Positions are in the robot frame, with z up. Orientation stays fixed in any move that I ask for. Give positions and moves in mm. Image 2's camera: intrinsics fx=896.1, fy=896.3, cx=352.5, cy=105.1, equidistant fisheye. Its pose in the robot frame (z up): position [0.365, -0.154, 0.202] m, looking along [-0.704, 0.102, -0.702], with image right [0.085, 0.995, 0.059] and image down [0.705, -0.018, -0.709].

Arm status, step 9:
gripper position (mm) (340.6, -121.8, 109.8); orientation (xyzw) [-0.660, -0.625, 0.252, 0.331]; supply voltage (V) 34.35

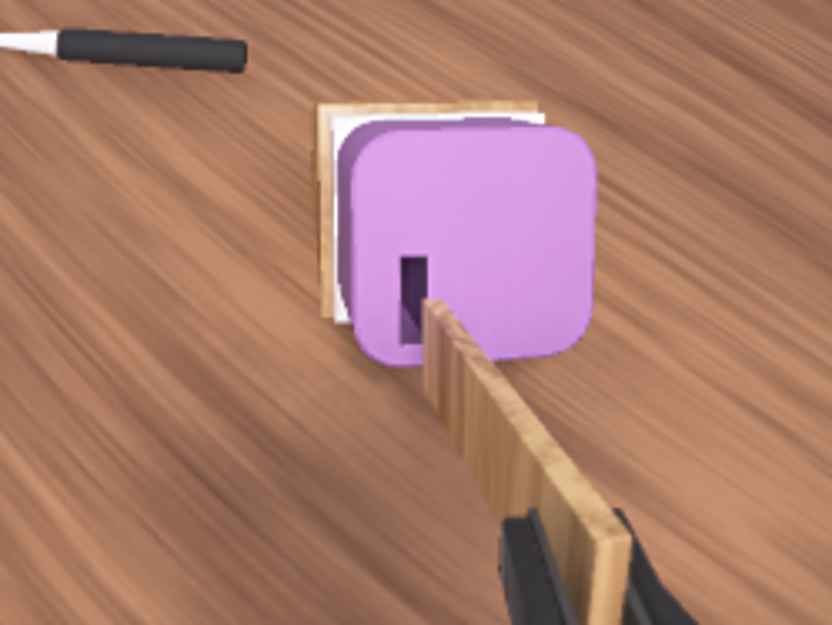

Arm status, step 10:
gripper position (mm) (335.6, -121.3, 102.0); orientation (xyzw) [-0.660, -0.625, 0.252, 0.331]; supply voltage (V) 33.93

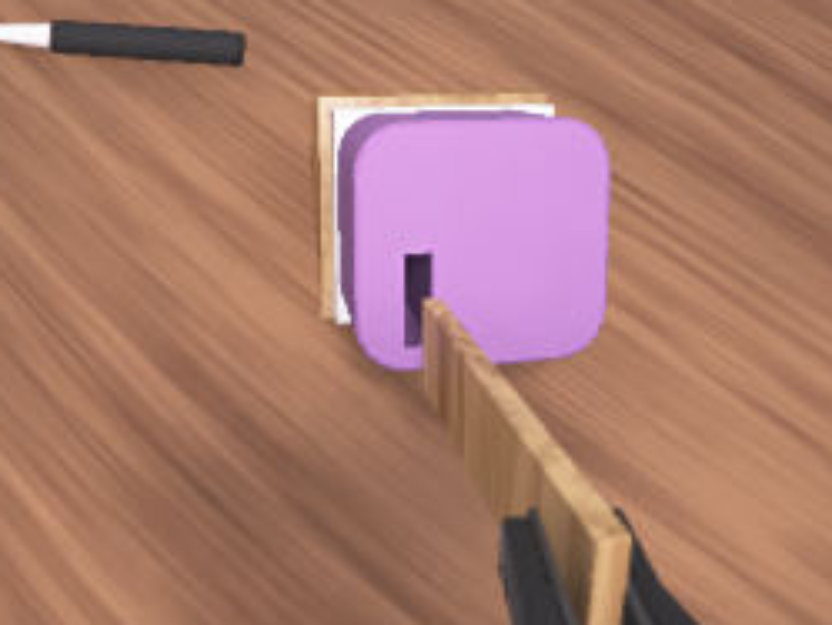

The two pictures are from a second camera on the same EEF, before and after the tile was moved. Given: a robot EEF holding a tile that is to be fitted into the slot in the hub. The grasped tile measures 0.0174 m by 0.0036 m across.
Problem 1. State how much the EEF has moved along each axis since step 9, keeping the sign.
(-5.0, 0.5, -7.8)
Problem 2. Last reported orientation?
[-0.660, -0.625, 0.252, 0.331]
